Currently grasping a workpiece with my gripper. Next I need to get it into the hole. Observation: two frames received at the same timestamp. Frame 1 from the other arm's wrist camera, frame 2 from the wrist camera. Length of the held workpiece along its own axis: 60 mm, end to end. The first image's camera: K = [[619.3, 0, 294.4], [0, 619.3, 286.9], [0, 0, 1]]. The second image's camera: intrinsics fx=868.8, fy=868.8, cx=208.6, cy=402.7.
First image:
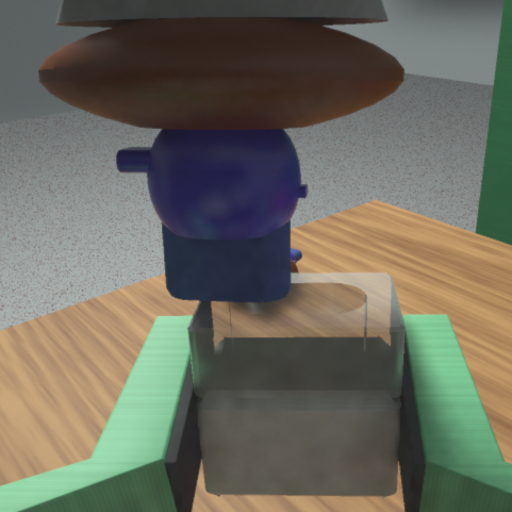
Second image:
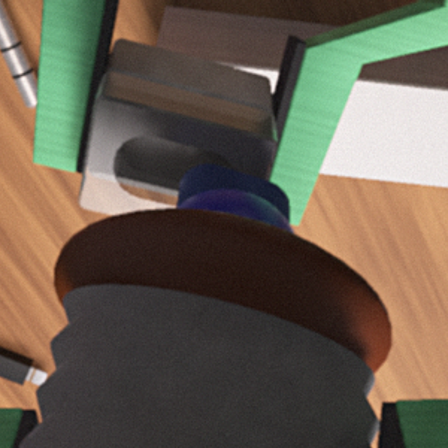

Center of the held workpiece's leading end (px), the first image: (228, 292)
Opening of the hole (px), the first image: (297, 297)
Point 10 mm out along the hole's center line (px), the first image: (295, 215)
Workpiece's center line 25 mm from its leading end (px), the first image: (220, 66)
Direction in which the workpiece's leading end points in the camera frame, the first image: [0.00, 0.95, 0.31]
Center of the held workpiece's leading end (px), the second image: (235, 195)
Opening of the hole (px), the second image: (175, 175)
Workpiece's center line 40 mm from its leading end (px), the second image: (217, 416)
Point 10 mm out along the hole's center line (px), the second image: (171, 211)
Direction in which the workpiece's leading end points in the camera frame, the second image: [0.07, -0.71, 0.70]
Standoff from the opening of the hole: 0.6 mm
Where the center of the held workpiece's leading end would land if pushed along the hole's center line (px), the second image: (235, 193)
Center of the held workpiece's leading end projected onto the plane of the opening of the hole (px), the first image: (229, 296)
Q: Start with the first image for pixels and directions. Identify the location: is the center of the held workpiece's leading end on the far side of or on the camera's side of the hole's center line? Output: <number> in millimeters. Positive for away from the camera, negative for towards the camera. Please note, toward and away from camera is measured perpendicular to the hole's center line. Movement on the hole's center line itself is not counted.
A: +1.4
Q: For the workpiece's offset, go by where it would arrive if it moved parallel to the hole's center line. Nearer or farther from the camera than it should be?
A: farther
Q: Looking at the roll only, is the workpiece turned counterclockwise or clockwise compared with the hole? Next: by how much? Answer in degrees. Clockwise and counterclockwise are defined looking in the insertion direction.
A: Clockwise, 3 degrees
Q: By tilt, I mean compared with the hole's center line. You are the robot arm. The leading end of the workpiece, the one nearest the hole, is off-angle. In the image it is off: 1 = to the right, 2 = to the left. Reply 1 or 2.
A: 2
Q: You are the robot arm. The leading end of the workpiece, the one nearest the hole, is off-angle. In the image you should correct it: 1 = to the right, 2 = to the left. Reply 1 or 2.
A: 1
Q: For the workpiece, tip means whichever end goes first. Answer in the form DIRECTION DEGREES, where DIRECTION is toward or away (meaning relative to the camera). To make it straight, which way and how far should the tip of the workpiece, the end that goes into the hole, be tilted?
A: away 6
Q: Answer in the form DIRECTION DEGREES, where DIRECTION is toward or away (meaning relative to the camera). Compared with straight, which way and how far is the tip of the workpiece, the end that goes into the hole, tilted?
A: toward 6
